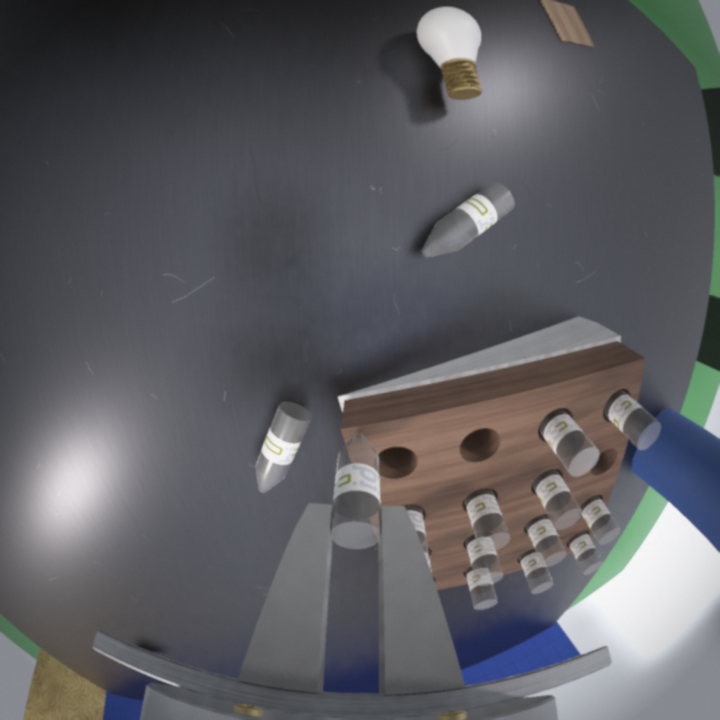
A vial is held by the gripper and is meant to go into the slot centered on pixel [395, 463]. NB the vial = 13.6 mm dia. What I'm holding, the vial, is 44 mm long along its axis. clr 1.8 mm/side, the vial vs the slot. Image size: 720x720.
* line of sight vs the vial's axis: 38.7 deg
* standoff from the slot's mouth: 0.2 mm
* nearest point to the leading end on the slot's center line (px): [395, 463]
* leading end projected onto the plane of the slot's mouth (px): [358, 435]
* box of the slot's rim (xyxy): [373, 446, 417, 478]
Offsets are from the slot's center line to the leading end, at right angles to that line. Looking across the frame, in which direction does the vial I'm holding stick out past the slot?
To the left.
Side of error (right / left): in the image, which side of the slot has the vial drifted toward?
Left
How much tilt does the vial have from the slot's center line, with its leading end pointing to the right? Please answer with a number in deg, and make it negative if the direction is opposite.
+0.4
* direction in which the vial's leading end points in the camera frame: [0.01, -0.42, 0.91]
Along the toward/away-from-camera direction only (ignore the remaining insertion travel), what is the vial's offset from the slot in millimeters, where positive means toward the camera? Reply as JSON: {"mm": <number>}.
{"mm": 14.6}
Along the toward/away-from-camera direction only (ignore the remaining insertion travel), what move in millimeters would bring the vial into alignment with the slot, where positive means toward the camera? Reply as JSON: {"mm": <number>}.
{"mm": -14.6}
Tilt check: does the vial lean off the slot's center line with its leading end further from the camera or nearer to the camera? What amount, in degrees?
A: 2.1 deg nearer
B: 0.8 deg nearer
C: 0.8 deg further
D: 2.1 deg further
A
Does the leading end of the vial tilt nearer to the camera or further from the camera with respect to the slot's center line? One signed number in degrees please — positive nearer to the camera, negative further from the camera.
+2.1
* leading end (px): [358, 436]
